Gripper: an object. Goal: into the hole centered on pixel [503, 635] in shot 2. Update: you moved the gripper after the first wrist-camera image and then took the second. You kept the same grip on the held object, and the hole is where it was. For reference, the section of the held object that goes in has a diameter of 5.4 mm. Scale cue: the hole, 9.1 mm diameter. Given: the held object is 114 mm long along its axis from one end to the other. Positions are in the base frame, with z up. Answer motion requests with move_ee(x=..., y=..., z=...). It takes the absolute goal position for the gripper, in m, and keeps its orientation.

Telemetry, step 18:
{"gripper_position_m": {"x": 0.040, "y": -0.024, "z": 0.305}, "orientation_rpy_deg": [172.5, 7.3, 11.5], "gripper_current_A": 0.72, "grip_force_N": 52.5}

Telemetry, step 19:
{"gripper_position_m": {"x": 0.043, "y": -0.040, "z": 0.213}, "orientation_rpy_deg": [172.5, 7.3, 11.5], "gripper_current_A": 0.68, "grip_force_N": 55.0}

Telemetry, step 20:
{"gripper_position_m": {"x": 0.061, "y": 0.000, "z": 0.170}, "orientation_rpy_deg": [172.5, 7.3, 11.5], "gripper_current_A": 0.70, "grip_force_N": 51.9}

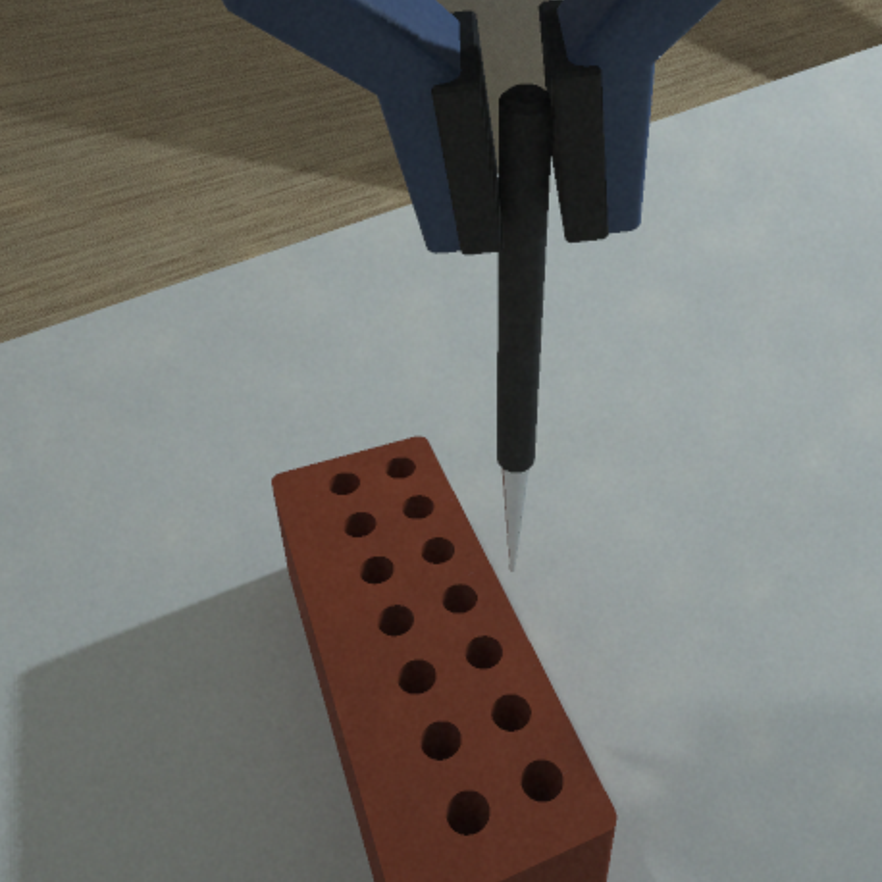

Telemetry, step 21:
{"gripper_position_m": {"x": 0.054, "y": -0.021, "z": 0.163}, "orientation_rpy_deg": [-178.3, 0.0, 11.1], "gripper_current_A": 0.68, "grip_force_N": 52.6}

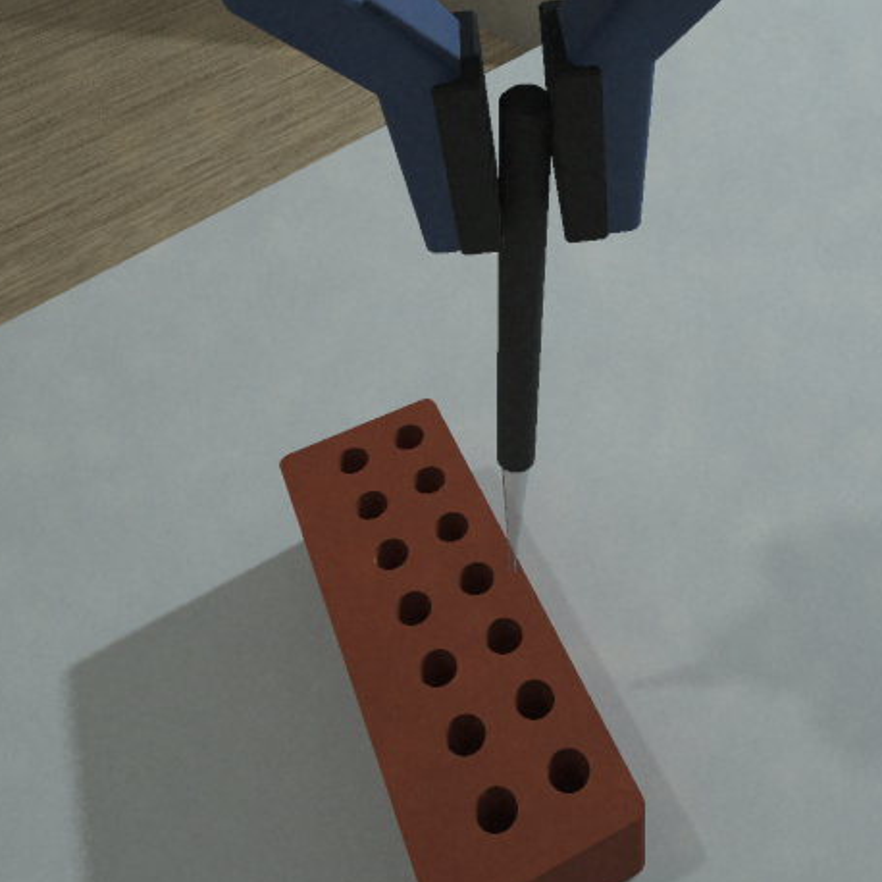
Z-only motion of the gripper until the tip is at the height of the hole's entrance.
move_ee(x=0.054, y=-0.021, z=0.134)
